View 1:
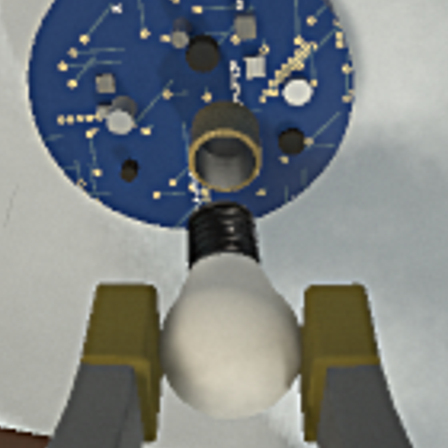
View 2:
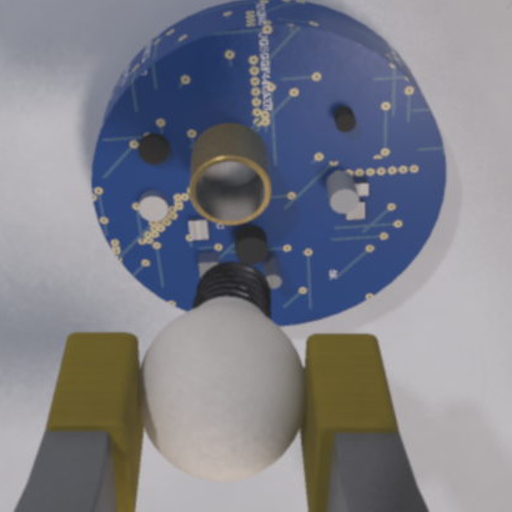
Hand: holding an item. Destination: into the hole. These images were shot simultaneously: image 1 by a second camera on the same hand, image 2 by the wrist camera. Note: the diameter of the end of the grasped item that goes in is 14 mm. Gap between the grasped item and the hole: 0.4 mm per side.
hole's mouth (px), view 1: (224, 162)
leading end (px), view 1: (220, 222)
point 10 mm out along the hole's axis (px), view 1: (224, 186)
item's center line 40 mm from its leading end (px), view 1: (234, 398)
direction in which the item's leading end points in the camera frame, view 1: [-0.06, -0.64, 0.76]
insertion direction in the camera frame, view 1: [0.01, -0.49, 0.87]
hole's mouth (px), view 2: (230, 192)
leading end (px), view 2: (233, 293)
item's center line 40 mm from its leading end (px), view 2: (216, 435)
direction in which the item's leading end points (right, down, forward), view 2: [0.08, -0.32, 0.94]
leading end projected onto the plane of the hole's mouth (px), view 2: (232, 207)
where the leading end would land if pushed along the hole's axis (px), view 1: (222, 148)
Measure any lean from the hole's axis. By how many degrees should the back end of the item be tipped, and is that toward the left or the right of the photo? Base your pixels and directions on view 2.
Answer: 4°, toward the right.
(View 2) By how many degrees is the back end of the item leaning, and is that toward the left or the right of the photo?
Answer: 4°, toward the left.
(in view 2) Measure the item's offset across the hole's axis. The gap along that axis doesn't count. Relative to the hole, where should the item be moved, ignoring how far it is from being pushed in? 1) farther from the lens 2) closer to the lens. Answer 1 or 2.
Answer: 2
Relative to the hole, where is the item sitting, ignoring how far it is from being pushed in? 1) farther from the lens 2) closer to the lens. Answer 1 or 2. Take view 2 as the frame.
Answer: 1
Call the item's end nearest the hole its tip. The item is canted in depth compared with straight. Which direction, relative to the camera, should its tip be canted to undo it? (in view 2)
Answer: Toward the camera
